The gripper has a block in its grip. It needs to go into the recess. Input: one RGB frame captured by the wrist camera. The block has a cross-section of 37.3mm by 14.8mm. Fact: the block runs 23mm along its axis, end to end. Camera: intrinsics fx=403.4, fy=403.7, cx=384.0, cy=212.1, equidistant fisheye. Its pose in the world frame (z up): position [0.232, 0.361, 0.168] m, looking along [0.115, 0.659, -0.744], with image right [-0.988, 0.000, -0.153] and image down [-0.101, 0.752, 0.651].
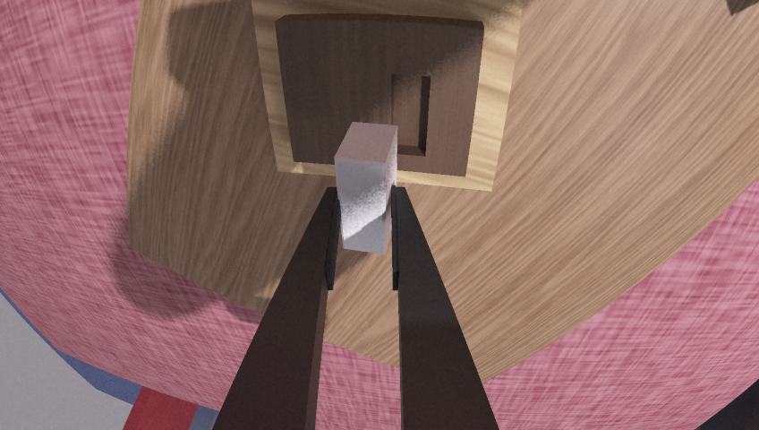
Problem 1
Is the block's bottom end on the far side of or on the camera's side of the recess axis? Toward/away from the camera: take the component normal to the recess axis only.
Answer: far side
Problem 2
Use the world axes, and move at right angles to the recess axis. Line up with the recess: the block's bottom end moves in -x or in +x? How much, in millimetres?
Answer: -x, 7.7 mm
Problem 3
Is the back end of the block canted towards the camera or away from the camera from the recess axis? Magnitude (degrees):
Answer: away, 1 deg
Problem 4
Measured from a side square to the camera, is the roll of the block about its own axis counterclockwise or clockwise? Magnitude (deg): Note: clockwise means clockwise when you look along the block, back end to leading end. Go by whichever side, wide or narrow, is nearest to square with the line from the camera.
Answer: counterclockwise, 16 deg
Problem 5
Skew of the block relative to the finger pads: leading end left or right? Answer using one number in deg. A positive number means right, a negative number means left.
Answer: 11
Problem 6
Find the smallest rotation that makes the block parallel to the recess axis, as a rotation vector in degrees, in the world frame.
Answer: [1, -2, 0]
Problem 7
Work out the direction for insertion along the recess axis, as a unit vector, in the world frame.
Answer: [0.00, 0.00, -1.00]
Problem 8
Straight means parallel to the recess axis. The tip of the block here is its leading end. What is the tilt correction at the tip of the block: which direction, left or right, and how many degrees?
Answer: Left, 2°
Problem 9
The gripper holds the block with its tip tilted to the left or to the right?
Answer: The tip is tilted to the right.
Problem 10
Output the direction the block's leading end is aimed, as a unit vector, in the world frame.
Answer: [-0.03, -0.01, -1.00]
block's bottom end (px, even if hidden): [376, 169]
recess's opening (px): [409, 117]
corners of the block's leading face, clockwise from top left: [355, 122], [395, 126], [393, 209], [359, 205]
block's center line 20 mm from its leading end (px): [363, 206]
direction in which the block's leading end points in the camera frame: [0.18, -0.66, 0.73]
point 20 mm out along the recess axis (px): [404, 141]
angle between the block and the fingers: 11 deg
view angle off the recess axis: 28 deg
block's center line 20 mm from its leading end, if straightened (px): [365, 205]
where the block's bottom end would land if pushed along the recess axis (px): [391, 119]
